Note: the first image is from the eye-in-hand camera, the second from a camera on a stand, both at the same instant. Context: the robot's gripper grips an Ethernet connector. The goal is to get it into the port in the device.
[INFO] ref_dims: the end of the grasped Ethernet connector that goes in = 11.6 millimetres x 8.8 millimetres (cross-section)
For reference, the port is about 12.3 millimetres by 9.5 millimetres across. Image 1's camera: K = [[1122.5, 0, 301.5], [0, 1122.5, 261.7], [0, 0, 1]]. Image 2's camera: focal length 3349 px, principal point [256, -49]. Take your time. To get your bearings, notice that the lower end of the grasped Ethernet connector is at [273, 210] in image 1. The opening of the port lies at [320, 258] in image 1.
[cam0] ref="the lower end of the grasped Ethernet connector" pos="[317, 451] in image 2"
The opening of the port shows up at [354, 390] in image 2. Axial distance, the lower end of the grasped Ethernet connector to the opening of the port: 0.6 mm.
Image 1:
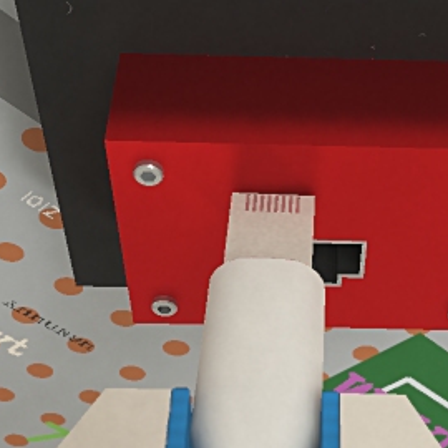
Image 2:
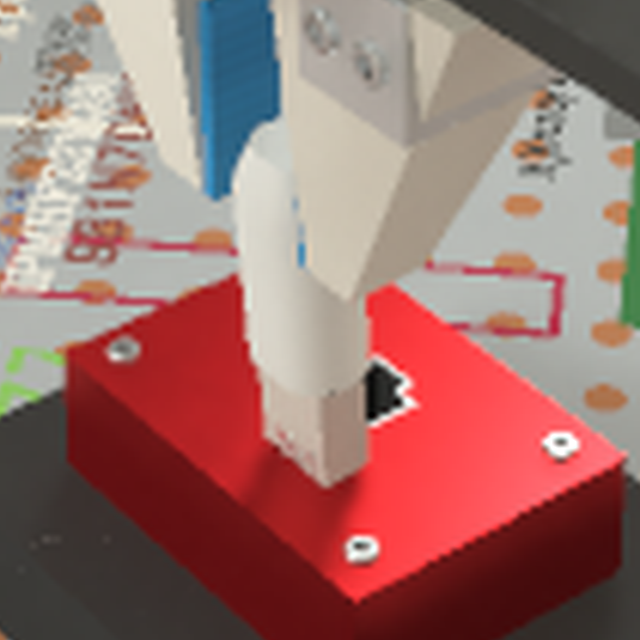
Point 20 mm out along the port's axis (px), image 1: [319, 369]
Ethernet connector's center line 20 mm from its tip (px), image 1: [265, 313]
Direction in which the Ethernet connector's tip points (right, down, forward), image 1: [0.04, -0.70, 0.71]
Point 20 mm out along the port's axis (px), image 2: [355, 256]
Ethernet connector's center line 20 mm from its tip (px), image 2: [306, 324]
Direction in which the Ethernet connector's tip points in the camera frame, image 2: [0.07, 0.81, 0.58]
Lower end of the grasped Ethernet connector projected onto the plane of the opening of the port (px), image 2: [317, 455]
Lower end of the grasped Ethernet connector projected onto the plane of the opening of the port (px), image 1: [273, 207]
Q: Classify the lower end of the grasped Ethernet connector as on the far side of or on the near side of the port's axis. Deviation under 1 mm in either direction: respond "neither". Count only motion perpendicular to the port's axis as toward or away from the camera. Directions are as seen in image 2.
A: Near side
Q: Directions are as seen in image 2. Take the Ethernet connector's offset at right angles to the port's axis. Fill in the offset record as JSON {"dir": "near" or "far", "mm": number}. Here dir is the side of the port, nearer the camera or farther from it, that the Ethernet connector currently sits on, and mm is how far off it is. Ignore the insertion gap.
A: {"dir": "near", "mm": 12.4}
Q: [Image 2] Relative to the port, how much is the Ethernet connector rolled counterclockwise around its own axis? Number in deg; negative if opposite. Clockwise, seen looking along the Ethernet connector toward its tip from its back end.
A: 0
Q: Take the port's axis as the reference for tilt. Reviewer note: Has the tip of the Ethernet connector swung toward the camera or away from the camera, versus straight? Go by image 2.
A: The tip has swung 5° away from the camera.
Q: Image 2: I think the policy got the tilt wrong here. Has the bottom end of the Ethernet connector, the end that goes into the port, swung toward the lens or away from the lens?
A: away
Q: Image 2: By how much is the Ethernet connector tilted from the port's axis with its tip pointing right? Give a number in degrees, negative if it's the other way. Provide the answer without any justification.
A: 4
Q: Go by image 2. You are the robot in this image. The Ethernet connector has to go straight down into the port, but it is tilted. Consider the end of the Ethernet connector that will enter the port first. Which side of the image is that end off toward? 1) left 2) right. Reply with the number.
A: 2
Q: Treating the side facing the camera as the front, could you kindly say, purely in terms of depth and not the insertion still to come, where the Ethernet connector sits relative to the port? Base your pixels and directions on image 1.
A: In front of it
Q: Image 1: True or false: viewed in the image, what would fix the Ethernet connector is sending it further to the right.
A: True
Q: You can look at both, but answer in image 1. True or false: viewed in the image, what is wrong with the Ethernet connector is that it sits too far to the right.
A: False
